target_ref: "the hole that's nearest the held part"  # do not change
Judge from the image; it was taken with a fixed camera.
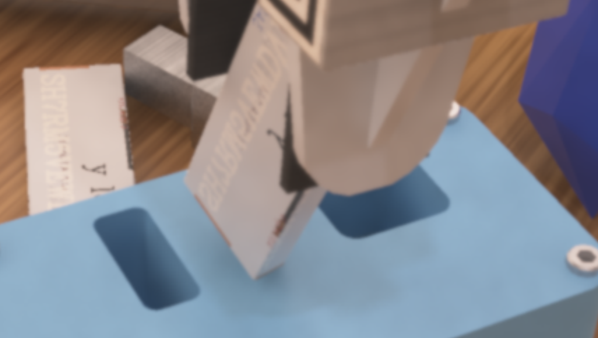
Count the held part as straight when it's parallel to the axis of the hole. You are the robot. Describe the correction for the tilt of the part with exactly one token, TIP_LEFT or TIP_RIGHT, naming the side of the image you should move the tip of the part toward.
TIP_RIGHT
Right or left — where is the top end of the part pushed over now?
It is pushed over to the right.
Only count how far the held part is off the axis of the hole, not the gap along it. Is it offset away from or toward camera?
Away
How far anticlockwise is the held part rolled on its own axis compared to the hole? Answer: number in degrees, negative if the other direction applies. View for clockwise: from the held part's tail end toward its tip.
11
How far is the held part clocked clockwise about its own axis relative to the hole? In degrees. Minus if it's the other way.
-11
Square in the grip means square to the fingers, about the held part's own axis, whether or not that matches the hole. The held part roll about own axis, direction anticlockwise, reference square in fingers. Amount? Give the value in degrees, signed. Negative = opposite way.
11
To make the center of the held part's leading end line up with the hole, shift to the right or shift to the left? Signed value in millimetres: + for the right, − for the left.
-14.9
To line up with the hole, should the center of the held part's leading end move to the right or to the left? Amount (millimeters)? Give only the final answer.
14.9 mm left
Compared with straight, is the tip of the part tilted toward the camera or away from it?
The tip is tilted 22° away from the camera.
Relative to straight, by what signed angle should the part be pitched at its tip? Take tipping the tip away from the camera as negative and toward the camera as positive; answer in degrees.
+22°
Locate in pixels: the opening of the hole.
(145, 257)
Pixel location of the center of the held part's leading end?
(233, 222)
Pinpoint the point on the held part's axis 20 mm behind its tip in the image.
(260, 167)
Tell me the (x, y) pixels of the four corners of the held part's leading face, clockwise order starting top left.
(181, 180), (213, 163), (285, 264), (253, 281)
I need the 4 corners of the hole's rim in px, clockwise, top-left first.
(88, 220), (142, 204), (205, 295), (148, 313)
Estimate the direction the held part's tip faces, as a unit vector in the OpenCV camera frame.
[-0.21, 0.43, 0.88]
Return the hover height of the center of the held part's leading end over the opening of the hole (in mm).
4.6
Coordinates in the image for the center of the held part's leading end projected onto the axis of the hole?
(145, 237)
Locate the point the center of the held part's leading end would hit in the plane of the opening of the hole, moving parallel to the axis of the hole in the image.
(232, 242)
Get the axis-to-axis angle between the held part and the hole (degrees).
24
